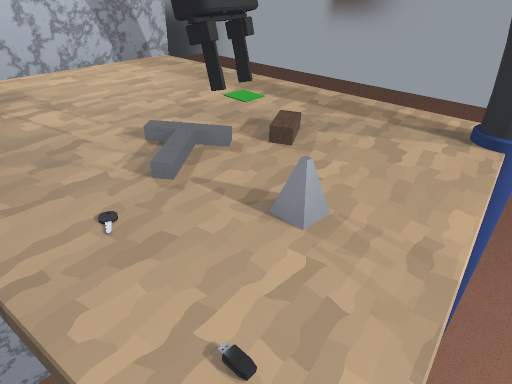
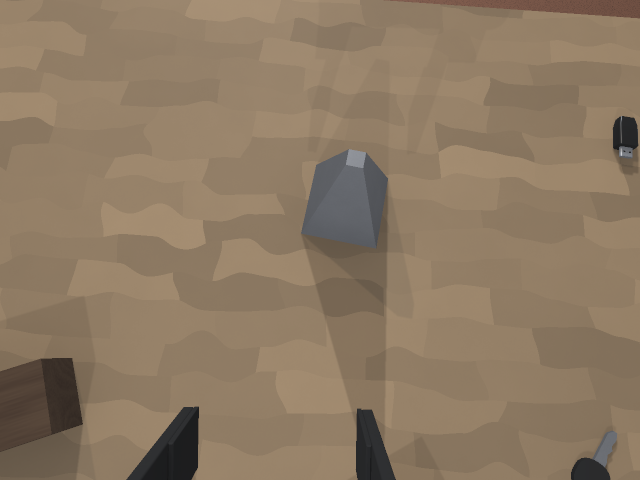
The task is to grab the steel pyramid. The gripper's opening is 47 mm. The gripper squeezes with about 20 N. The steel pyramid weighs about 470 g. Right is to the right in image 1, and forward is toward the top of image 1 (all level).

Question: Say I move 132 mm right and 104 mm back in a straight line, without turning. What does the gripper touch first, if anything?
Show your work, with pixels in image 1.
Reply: Path of the gripper's tip: [232, 85] to [371, 121]
Height above the table: 112 mm to 112 mm
Nothing is in the way.
Answer: Nothing
